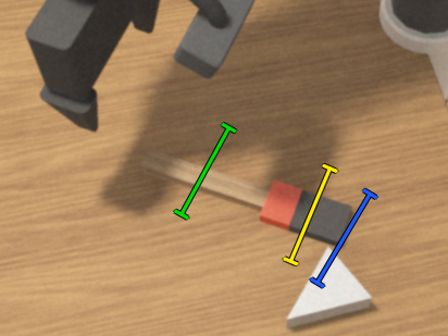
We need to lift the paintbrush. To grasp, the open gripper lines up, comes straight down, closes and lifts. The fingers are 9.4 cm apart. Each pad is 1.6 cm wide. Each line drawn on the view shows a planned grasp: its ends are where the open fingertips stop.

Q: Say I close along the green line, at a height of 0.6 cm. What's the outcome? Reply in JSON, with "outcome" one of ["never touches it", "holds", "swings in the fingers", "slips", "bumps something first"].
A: {"outcome": "holds"}
